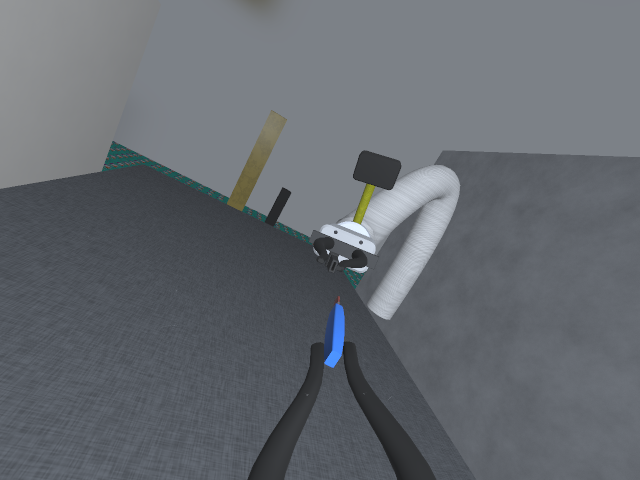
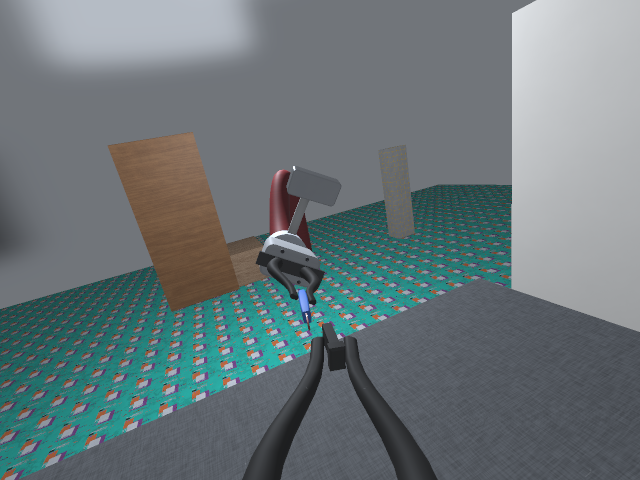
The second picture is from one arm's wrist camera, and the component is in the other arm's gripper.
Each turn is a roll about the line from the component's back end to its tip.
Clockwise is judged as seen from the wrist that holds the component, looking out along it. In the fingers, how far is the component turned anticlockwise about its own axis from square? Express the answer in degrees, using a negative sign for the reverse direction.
-30

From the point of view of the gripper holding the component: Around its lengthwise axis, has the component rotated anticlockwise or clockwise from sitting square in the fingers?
Clockwise

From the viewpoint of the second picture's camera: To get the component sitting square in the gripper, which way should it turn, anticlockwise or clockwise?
Clockwise
